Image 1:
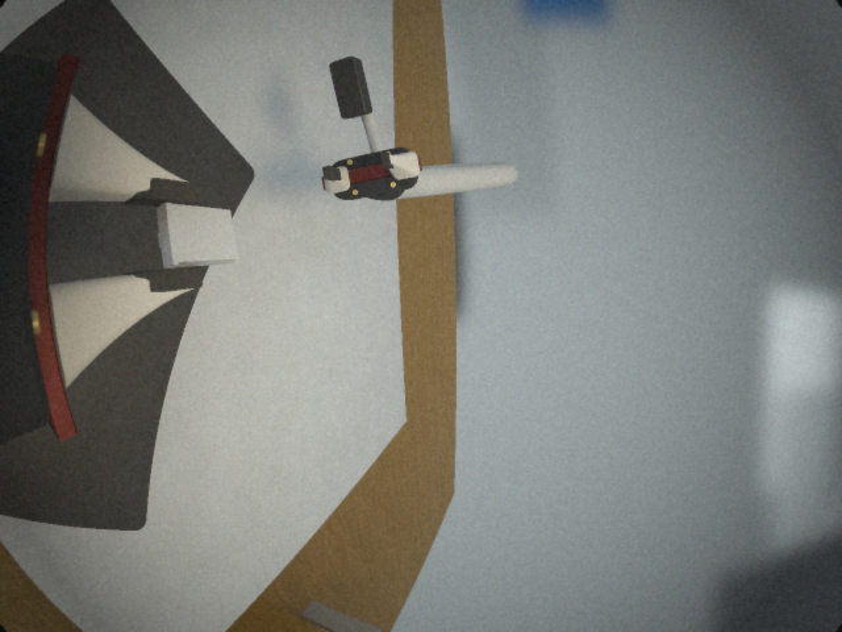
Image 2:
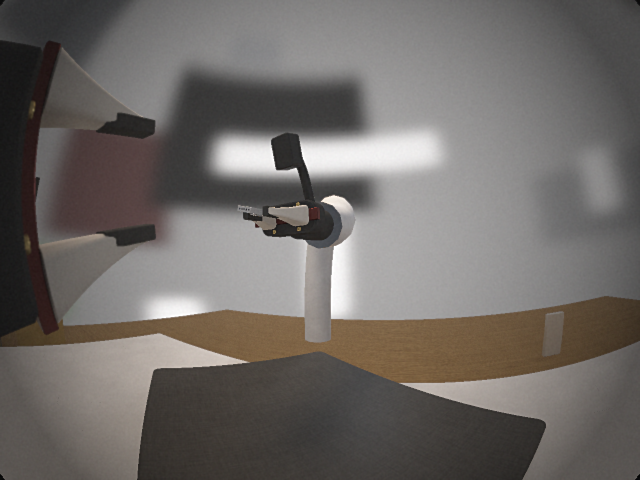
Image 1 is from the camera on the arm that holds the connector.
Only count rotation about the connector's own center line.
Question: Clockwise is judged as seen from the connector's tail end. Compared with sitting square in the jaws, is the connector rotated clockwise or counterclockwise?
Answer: counterclockwise

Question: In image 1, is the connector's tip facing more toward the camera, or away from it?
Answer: away
